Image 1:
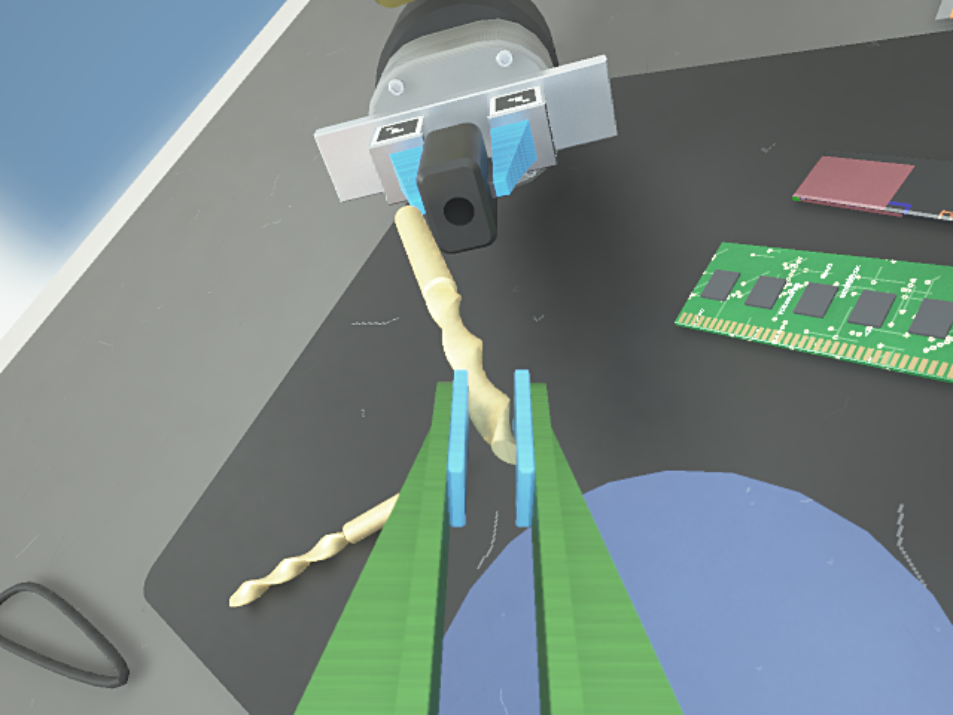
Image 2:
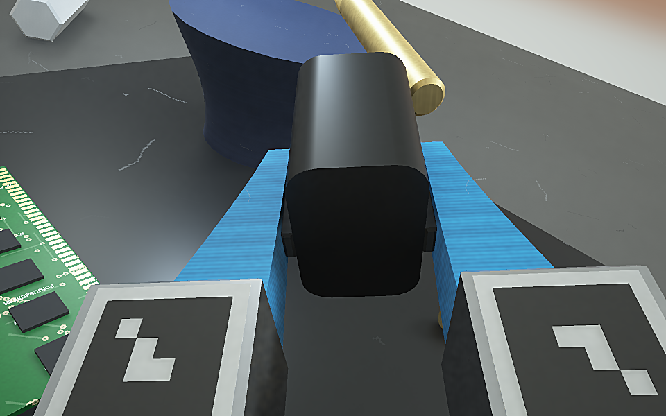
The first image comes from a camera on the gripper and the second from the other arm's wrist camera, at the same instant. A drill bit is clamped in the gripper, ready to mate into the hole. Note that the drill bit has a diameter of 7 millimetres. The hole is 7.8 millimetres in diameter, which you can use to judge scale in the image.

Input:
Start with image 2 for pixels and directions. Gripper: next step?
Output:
Swing the drill bit's rear end 15° right, pivoting on its leading end. Shift the drill bit 13 mm left. Then slide it straight in.
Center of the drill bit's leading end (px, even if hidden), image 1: (408, 218)
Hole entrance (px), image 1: (459, 211)
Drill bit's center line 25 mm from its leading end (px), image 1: (426, 261)
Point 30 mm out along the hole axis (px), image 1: (453, 272)
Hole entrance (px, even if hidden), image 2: (351, 119)
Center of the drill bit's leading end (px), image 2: (426, 99)
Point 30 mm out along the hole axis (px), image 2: (348, 35)
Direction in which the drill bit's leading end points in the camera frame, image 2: [0.26, 0.67, -0.69]
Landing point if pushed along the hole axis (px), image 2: (428, 105)
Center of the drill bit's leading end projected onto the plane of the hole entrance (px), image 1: (409, 215)
